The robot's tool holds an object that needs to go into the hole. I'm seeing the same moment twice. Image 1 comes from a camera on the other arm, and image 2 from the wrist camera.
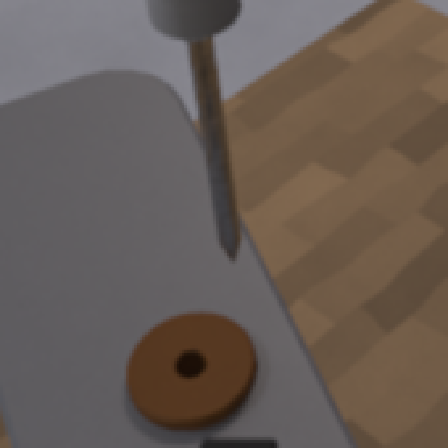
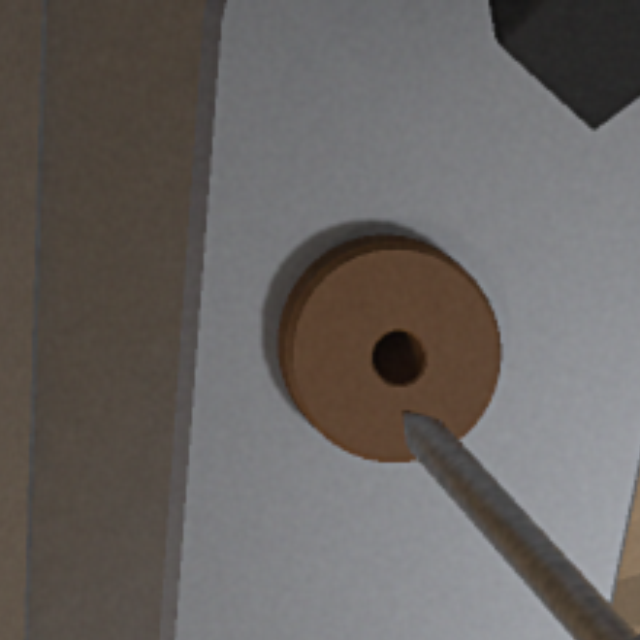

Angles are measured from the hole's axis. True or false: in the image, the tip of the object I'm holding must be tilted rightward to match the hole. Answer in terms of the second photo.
False
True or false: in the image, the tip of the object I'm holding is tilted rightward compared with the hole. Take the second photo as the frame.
True
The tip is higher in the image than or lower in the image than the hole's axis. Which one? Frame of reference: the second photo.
higher
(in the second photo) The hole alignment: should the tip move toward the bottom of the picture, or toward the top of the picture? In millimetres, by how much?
down, 4.6 mm
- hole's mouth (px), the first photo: (190, 364)
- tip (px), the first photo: (233, 261)
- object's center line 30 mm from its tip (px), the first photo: (203, 62)
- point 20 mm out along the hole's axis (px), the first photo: (163, 260)
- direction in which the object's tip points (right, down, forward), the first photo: [0.01, 0.76, 0.65]
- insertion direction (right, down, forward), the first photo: [0.04, 0.74, 0.67]
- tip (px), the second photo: (405, 413)
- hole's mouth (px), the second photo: (399, 358)
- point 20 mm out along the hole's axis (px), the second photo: (519, 471)
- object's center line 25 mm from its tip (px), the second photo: (569, 596)
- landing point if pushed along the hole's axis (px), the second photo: (301, 311)
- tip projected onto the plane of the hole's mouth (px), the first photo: (252, 354)
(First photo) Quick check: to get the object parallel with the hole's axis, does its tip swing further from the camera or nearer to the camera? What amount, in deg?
further, 1°
